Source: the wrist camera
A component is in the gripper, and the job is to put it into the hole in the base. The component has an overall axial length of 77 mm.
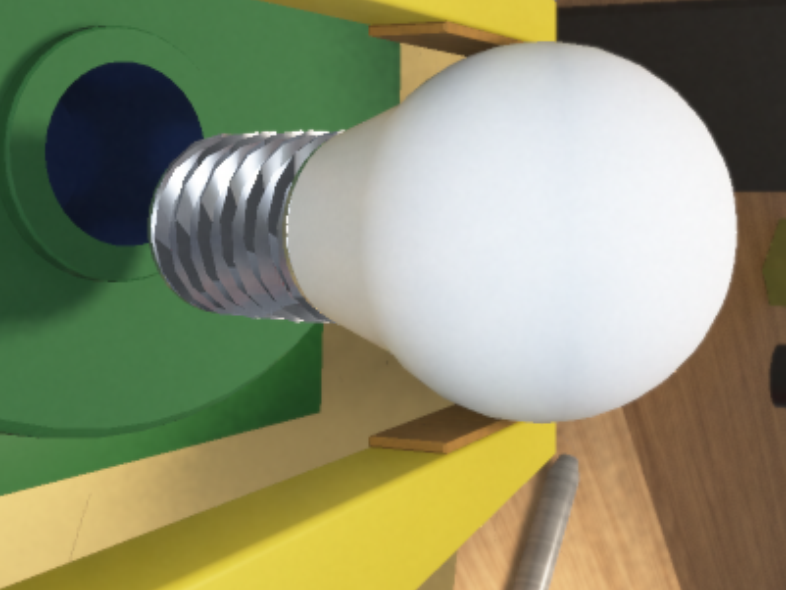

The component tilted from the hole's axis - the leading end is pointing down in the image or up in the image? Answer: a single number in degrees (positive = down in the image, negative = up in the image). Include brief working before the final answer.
Leading end at (226, 224)
50 mm back along its center line: (518, 229)
If it were straight, that would be at (543, 229)
The difference has a component of 1.2 px up in the image
At about 8.04 px/mm, that's 1.2 / 8.04 = 0.1 mm
Its tail end leans asin(0.1 / 50) = 0° that way
Final answer: 0
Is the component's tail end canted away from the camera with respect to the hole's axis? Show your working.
Leading end at (226, 224)
50 mm back along its center line: (518, 229)
If it were straight, that would be at (543, 229)
The difference has a component of 23.0 px towards the camera
At about 3.92 px/mm, that's 23.0 / 3.92 = 5.9 mm
Its tail end leans asin(5.9 / 50) = 7° that way, so its leading end points away from the camera
Final answer: No
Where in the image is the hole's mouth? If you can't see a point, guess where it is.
(132, 154)
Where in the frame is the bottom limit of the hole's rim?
(131, 246)
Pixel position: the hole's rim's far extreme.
(205, 157)
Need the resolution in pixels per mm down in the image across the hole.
6.8
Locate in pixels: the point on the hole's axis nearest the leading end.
(224, 153)
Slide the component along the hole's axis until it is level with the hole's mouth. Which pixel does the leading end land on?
(133, 222)
